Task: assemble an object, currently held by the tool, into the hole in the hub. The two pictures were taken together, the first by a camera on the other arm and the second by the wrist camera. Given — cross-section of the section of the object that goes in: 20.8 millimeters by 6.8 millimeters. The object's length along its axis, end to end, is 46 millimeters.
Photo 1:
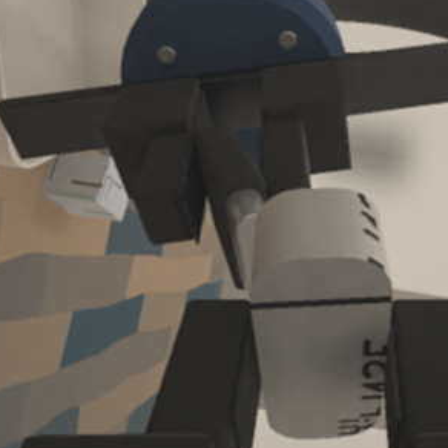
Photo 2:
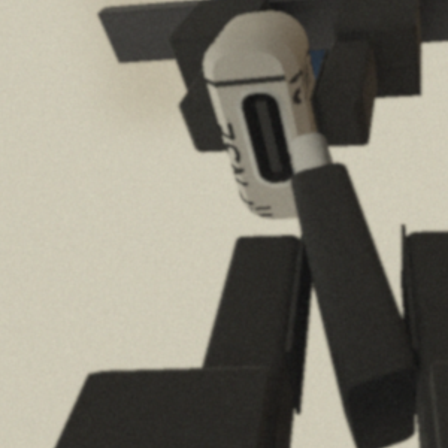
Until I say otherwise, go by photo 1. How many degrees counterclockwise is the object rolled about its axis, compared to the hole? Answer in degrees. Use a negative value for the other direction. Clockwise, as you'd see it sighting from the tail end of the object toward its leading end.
-3

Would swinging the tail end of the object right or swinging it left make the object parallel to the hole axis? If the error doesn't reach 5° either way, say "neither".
right

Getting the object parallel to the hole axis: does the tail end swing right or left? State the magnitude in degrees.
right, 16°

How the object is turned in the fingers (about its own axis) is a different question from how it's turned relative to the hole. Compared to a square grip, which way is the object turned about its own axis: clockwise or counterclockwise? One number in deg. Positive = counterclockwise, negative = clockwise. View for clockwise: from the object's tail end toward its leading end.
2

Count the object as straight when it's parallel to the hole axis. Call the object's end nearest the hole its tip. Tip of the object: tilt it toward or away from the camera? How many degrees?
Away, 14°

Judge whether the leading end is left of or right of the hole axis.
left

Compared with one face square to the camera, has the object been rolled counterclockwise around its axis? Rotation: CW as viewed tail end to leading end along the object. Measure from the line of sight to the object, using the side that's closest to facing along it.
yes

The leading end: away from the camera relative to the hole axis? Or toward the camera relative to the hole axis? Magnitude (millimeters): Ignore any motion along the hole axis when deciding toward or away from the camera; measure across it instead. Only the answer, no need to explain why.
away, 4.3 mm
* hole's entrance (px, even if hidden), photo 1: (314, 279)
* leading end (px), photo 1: (261, 264)
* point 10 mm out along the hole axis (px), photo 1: (313, 238)
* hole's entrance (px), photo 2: (268, 140)
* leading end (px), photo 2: (312, 173)
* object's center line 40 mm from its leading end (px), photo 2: (372, 373)
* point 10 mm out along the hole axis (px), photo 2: (257, 167)
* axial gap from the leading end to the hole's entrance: 7.8 mm
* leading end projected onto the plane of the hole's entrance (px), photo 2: (317, 151)
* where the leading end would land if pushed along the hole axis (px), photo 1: (259, 297)
